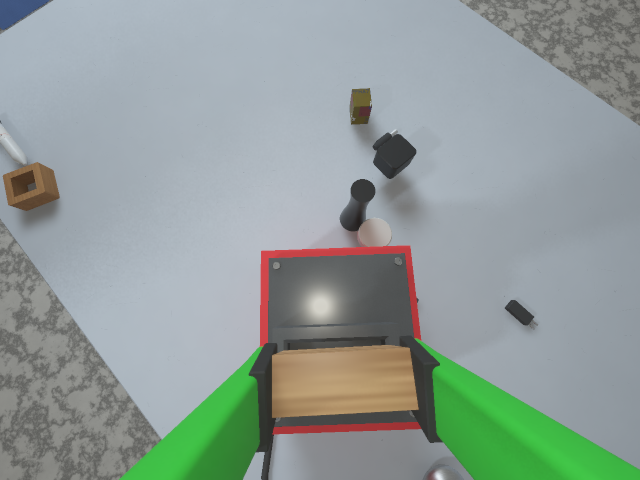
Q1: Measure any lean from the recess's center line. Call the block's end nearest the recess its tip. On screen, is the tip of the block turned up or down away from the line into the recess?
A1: down
